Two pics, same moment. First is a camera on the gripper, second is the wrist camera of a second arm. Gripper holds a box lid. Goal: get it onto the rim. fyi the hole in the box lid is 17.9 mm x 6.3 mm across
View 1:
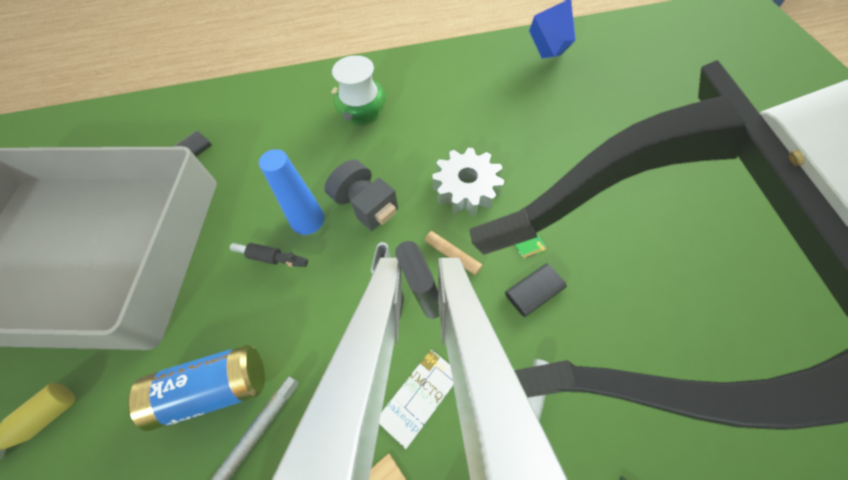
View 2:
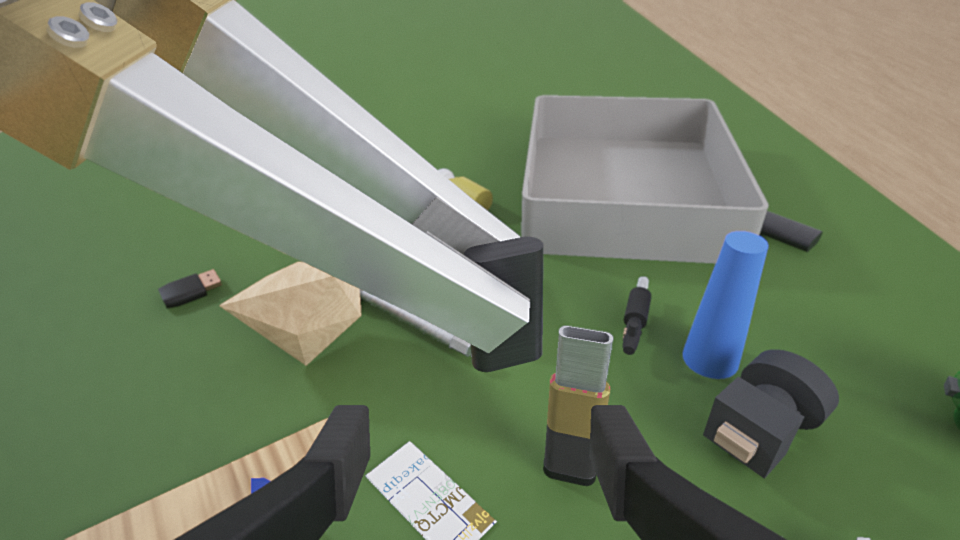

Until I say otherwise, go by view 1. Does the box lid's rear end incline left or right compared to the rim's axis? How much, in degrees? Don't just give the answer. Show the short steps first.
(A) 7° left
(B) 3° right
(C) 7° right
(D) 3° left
Lower end at (427, 296)
30 mm back along its center line: (416, 270)
If it were straight, that would be at (425, 267)
The difference has a component of 9.6 px left
At about 2.82 px/mm, that's 9.6 / 2.82 = 3.4 mm
Its rear end leans asin(3.4 / 30) = 7° that way, so its lower end points right
So: A

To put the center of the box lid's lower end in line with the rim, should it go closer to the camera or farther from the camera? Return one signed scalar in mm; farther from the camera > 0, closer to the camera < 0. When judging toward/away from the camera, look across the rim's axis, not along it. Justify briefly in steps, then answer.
View 1: lower end at (427, 296), rim at (379, 258)
View 2: lower end at (507, 357), rim at (585, 334)
Let g be the gap along the axis, d the offset away from view 1's camera, and s the offset to the right in view 1
s ≈ 17.3 mm
In view 1 it looks -21.6 mm out along the axis: 0.45 g + 0.89 d - 0.09 s = -21.6
In view 2 it looks -9.3 mm out along the axis: 0.73 g + 0.23 d - 0.64 s = -9.3
Solving: g = 11.3 mm, d = -28.2 mm
So: 28.2

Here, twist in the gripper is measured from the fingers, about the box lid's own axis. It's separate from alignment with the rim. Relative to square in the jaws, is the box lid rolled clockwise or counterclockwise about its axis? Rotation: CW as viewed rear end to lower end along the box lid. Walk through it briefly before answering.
Across its lower end, its midline runs from (418, 300) to (436, 292)
Square in the fingers, that would run from (417, 296) to (437, 295)
So it's rolled about 24° counterclockwise
So: Counterclockwise

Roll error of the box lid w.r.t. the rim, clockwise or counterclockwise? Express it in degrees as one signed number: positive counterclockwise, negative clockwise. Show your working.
Across its lower end, its midline runs from (418, 300) to (436, 292)
Matched to the rim, that would run from (417, 295) to (437, 297)
So it's rolled about 33° counterclockwise
So: 33
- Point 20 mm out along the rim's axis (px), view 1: (373, 238)
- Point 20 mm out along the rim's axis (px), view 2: (591, 285)
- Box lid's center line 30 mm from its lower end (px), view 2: (504, 265)
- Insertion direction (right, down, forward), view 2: [0.02, 0.80, 0.60]
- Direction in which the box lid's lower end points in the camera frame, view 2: [0.05, 0.86, 0.51]
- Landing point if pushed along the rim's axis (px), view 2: (507, 385)
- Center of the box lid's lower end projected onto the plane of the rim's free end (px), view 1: (428, 305)

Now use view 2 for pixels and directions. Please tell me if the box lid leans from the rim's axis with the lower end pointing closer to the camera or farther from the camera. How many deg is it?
Closer, 6°

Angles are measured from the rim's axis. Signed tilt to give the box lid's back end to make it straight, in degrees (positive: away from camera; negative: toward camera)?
-6°
